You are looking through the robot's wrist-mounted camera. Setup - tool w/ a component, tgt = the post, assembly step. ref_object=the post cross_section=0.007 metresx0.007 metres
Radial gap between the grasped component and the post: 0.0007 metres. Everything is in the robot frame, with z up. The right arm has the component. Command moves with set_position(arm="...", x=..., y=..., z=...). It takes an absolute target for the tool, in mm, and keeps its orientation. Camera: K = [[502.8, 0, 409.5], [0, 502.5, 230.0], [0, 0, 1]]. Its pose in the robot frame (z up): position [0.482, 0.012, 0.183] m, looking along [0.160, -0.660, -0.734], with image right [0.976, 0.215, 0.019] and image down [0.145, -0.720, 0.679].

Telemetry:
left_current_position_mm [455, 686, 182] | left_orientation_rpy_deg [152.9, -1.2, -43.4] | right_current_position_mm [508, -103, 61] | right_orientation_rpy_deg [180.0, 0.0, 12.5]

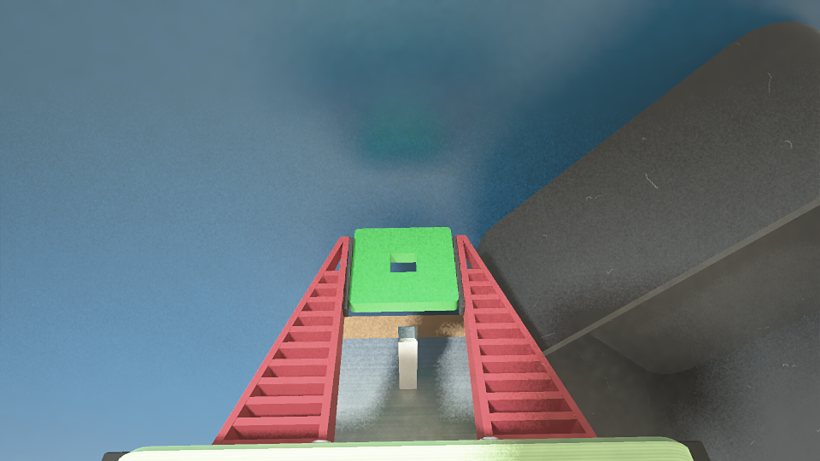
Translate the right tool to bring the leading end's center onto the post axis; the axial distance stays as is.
set_position(arm="right", x=509, y=-103, z=62)
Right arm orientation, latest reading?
[180.0, 0.0, 12.5]
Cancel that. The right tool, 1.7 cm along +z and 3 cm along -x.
set_position(arm="right", x=478, y=-103, z=78)
